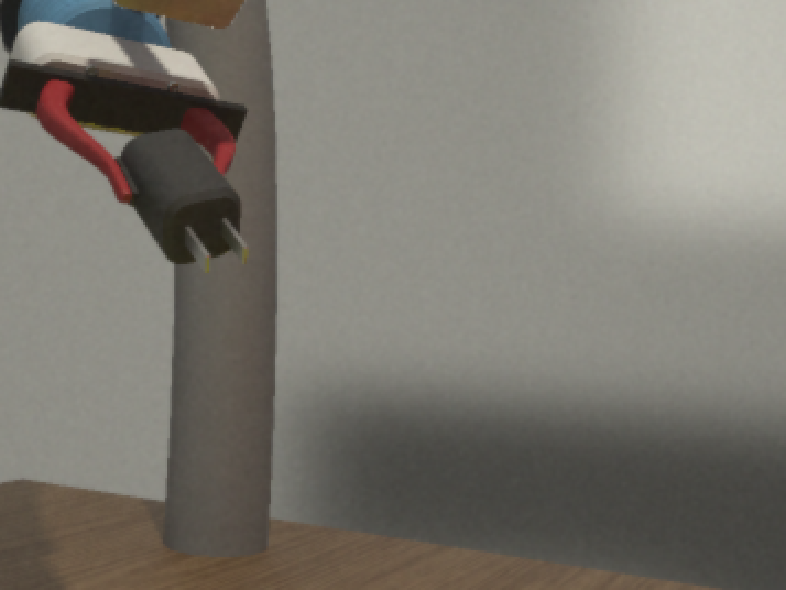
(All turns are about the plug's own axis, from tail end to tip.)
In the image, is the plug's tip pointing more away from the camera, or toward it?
toward
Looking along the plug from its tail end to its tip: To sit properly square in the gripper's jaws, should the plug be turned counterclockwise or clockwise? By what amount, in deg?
counterclockwise, 18 degrees
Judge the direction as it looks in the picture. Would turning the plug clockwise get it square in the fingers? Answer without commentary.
yes
